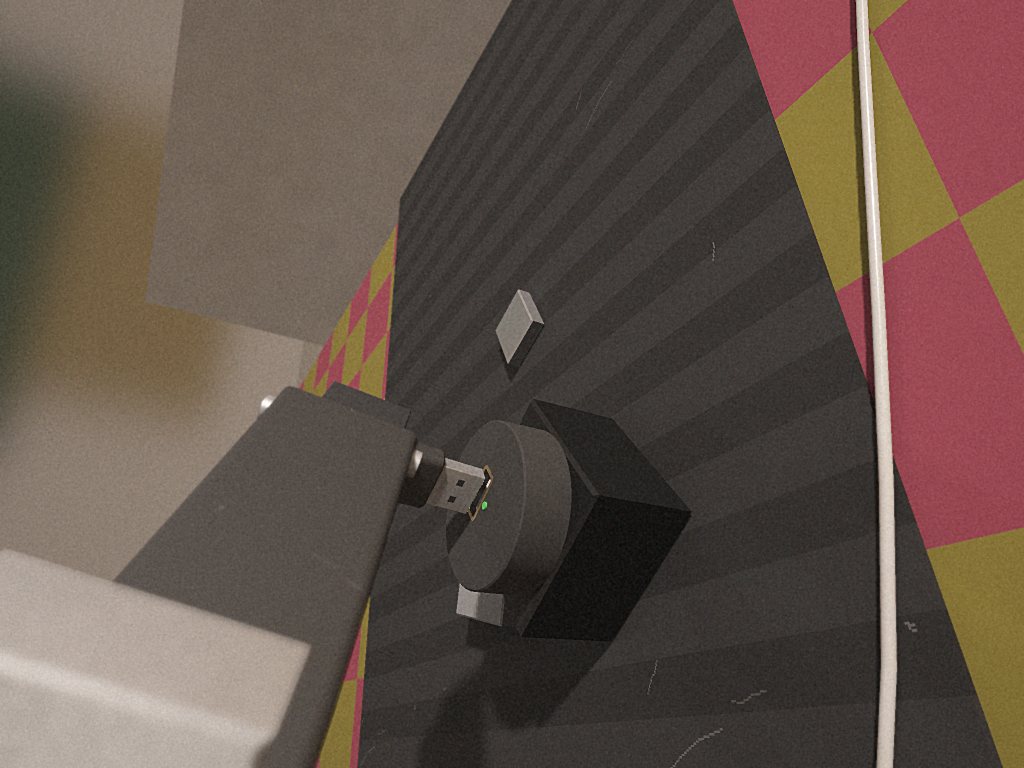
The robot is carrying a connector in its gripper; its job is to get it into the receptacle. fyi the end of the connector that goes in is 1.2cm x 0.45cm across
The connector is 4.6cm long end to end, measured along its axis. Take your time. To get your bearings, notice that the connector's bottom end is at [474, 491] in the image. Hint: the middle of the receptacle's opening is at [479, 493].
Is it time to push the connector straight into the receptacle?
No. Tilt the connector's back end 6° toward the bottom of the picture and 3° to the near side, pivoting on its leading end. Then push it straight in.
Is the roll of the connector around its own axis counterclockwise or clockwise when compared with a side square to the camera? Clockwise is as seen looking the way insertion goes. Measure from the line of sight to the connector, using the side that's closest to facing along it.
clockwise
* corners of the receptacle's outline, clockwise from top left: [486, 468], [491, 479], [473, 517], [468, 505]
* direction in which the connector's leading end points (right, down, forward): [0.87, 0.32, 0.38]
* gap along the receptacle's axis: 1.7 mm
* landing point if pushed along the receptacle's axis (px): [480, 492]
